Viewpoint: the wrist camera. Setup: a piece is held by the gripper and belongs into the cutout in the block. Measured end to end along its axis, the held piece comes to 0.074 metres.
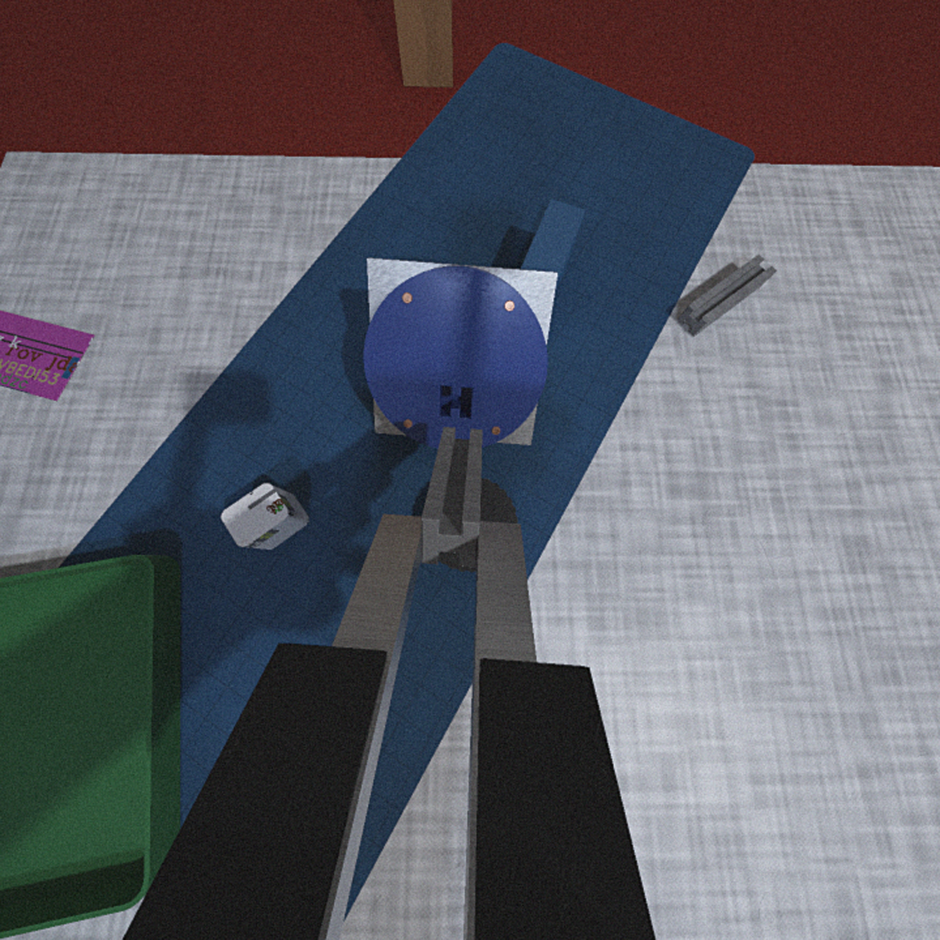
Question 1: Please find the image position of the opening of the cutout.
(455, 402)
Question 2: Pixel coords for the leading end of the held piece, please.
(462, 445)
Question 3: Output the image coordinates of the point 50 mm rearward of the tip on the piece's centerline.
(454, 503)
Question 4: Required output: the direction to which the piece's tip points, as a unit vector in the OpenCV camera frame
[0.04, -0.47, 0.88]
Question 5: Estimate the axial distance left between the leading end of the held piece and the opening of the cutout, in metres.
0.0593 m
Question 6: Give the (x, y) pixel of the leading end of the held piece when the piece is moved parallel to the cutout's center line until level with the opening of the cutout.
(467, 403)
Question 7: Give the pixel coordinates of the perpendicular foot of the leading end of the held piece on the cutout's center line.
(446, 444)
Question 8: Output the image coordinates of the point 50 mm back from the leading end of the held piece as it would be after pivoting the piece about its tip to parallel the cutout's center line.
(454, 503)
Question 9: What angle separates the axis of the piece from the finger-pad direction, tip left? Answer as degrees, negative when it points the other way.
0.0
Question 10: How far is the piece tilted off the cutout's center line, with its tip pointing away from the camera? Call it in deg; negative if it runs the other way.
0.0
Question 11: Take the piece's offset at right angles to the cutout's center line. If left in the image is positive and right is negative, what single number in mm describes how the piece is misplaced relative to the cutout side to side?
-7.4 mm
